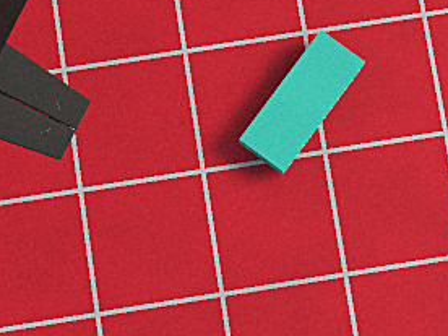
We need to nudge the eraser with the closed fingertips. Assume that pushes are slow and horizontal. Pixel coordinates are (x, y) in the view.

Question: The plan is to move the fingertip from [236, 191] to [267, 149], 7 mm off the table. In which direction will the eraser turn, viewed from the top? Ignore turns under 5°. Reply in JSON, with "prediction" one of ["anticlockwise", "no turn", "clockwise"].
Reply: {"prediction": "no turn"}

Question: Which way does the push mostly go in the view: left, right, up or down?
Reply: up
